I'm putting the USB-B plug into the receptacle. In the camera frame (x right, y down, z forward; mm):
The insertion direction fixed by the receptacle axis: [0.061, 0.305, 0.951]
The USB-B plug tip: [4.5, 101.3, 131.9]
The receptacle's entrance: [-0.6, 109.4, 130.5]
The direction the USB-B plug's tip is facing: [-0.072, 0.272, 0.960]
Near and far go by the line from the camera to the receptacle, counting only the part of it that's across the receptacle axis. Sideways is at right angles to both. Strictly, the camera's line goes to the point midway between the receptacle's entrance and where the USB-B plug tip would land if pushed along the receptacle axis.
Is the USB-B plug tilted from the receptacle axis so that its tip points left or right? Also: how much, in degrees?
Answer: 8 degrees left
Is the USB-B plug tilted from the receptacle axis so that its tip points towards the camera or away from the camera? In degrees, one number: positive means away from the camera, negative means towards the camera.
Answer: -1
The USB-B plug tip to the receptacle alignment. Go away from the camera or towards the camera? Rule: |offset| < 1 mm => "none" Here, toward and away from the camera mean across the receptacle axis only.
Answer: away
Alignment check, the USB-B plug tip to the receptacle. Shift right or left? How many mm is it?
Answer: 4.1 mm left
